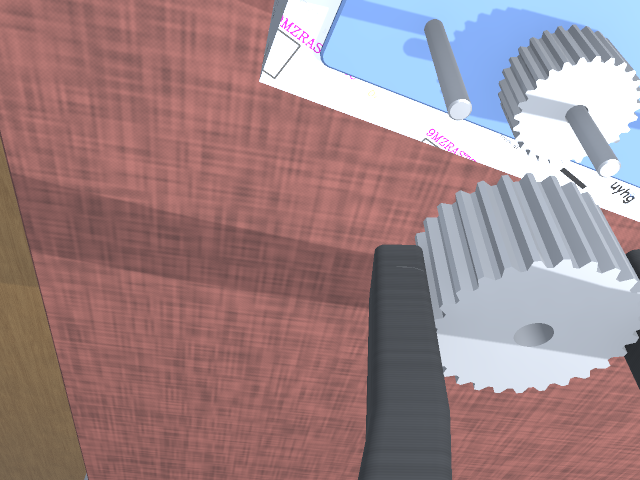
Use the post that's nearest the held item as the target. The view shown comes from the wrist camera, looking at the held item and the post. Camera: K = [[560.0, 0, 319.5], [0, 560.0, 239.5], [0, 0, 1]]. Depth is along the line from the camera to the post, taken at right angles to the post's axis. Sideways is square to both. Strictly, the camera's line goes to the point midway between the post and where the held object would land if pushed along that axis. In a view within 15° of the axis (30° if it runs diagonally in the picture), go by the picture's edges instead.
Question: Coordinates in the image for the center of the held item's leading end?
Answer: (505, 248)

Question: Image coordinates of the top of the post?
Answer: (460, 110)

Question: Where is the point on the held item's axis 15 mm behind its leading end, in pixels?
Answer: (528, 318)

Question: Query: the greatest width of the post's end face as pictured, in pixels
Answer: 21 px

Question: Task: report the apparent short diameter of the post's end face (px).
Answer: 17 px

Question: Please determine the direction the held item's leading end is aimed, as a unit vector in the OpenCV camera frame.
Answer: [0.01, -0.69, 0.73]

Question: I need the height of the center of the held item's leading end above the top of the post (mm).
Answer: 35.0 mm

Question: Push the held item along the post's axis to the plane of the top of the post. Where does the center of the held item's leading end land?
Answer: (468, 134)

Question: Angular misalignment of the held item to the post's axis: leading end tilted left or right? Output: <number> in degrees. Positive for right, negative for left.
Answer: 0

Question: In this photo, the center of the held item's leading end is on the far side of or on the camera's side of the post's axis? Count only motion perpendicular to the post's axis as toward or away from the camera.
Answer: Far side

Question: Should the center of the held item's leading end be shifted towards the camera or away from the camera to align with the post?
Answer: Towards

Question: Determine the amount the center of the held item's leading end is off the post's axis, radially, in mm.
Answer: 6.3 mm
